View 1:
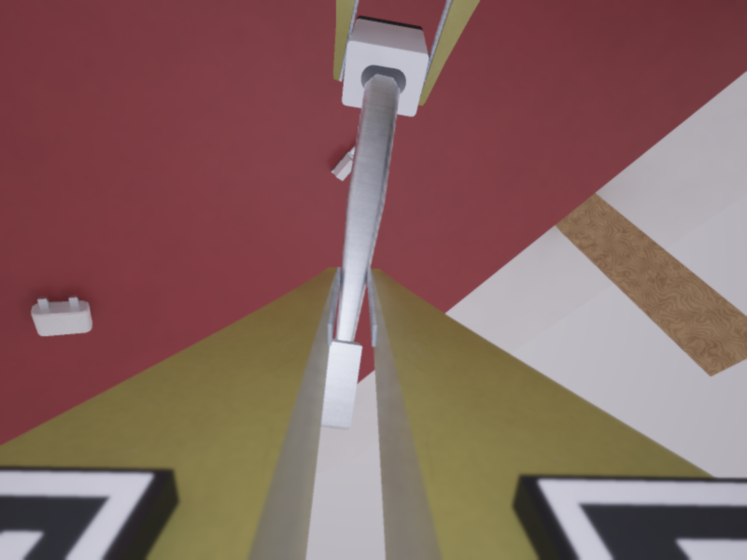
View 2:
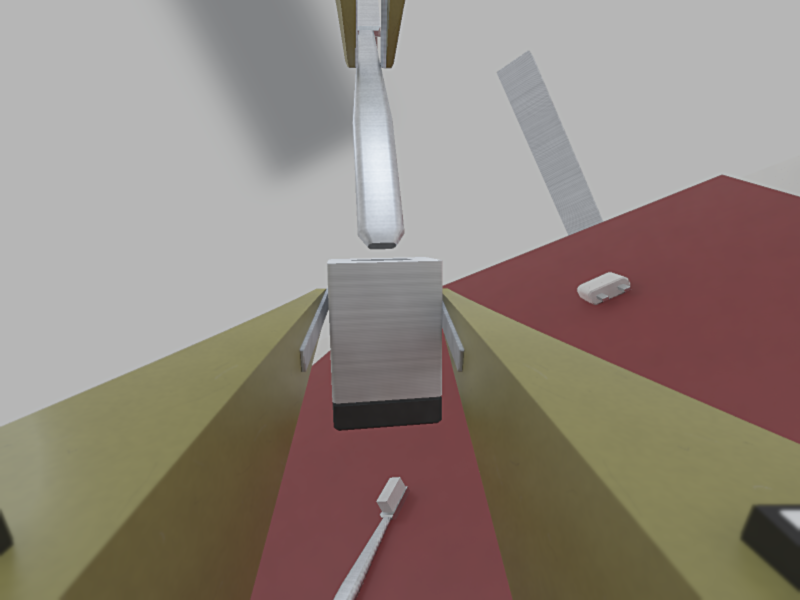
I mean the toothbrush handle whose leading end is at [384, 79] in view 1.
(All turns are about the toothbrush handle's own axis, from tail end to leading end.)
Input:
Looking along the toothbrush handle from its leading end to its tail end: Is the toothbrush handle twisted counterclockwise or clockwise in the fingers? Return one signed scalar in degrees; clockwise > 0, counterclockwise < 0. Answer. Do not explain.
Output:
-6
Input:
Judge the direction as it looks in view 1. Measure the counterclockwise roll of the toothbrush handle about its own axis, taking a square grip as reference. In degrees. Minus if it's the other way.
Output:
-6
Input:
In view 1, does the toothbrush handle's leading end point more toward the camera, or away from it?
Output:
away
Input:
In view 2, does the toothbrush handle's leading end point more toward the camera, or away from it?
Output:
toward
